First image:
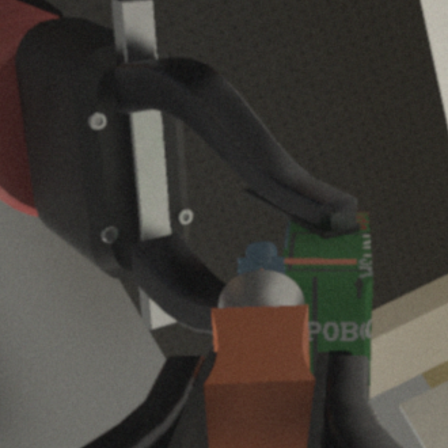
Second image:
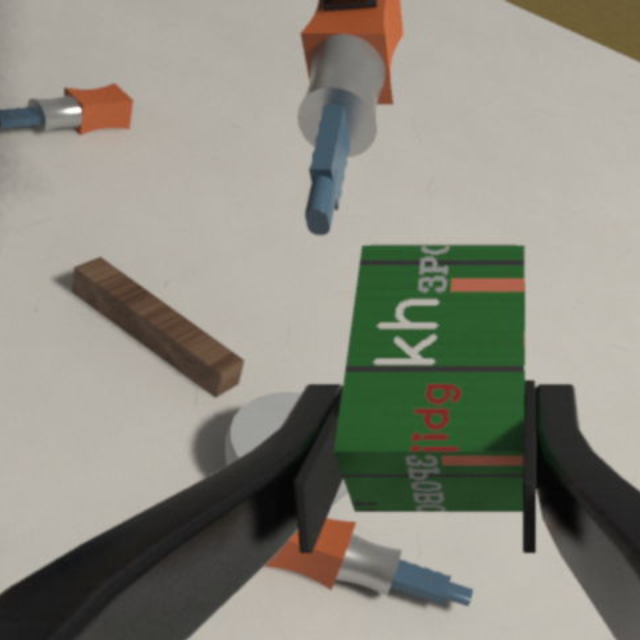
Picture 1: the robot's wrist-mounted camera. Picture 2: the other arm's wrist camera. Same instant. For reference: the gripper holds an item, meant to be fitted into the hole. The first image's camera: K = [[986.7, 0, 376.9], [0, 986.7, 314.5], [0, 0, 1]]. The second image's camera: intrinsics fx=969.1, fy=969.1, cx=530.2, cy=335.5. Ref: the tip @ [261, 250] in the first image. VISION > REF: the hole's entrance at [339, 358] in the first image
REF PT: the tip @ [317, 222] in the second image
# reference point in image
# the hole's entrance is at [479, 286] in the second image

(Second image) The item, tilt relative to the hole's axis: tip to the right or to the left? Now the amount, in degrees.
1 degree left
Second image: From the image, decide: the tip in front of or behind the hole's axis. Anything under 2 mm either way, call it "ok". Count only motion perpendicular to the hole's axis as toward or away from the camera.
In front
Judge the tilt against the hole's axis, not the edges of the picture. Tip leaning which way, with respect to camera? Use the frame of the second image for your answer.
Toward the camera.
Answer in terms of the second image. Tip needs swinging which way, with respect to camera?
Away from the camera.
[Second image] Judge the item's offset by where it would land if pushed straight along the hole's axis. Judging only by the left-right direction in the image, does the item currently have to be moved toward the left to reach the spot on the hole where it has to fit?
No
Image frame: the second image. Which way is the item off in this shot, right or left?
It's off to the left.
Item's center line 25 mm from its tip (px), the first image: [261, 307]
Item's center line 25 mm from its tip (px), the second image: [338, 120]
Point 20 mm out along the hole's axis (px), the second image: [482, 198]
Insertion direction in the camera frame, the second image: [0.00, 0.81, -0.59]
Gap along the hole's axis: 0.4 mm
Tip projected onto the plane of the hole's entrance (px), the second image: [317, 224]
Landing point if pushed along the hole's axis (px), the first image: [261, 249]
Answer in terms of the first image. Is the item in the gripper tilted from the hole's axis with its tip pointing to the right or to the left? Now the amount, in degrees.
4 degrees left
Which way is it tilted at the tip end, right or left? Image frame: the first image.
left
